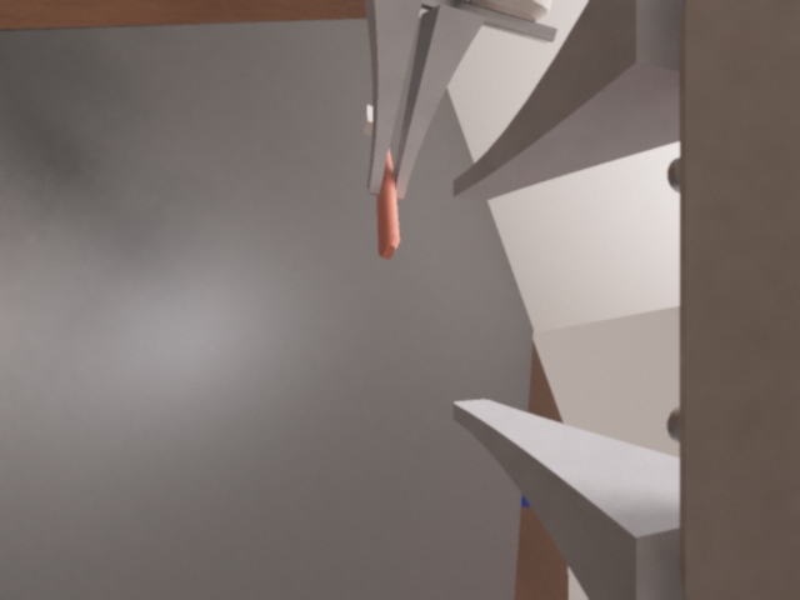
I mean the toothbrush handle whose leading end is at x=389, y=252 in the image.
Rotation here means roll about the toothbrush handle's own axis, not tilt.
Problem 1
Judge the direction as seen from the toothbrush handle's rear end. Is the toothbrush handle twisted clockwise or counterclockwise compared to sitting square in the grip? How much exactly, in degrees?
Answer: 5.8° counterclockwise
